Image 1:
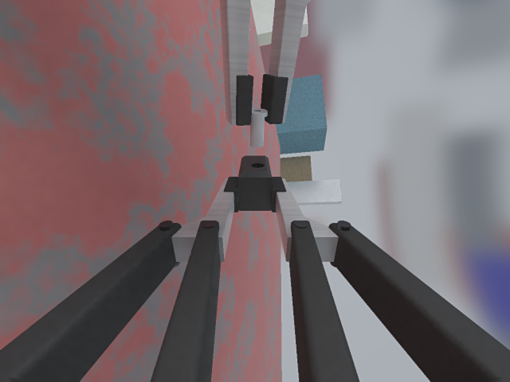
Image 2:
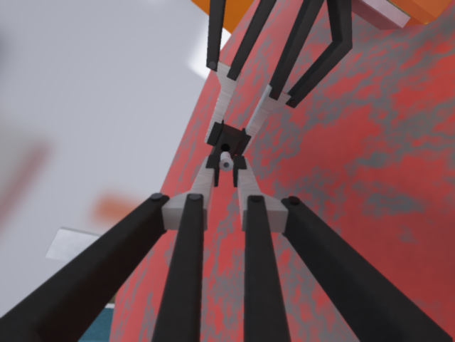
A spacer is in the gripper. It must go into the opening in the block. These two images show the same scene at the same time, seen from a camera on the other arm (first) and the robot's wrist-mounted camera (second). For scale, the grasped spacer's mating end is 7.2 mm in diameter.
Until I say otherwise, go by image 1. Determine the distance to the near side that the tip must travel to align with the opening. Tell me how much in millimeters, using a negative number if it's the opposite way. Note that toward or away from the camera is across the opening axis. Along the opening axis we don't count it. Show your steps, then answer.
Image 1: tip at [256, 145], opening at [257, 165]
Image 2: tip at [225, 156], opening at [225, 147]
Let g be the gap along the axis, d the offset away from image 1's camera, and s the offset to the right in image 1
s ≈ -0.6 mm
In image 1 it looks 11.0 mm out along the axis: 0.94 g + 0.33 d = 11.0
In image 2 it looks 6.1 mm out along the axis: 0.42 g + 0.84 d - 0.35 s = 6.1
Solving: g = 11.2 mm, d = 1.4 mm
=> 1.4

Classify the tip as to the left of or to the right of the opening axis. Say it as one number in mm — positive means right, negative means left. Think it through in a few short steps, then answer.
Tip at [256, 145], opening at [257, 165]
Gap along the axis ≈ 11.1 mm
Pushed straight in, it lands at [256, 164]
Its miss has a component of 1.1 px left
Scale that way ≈ 1.78 px/mm
Offset = 1.1 / 1.78 = 0.6 mm
=> -0.6

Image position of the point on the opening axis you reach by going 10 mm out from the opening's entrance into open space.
[257, 147]

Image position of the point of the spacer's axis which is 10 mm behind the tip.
[257, 126]

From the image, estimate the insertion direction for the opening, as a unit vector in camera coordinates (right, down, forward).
[0.00, 0.89, 0.45]

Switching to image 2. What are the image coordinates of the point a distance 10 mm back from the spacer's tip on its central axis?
[225, 160]

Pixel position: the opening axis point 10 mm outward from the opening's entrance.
[225, 153]

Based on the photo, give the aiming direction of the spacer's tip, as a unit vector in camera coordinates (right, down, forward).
[-0.05, -0.41, 0.91]

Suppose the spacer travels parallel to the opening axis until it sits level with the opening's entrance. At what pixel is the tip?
[225, 149]
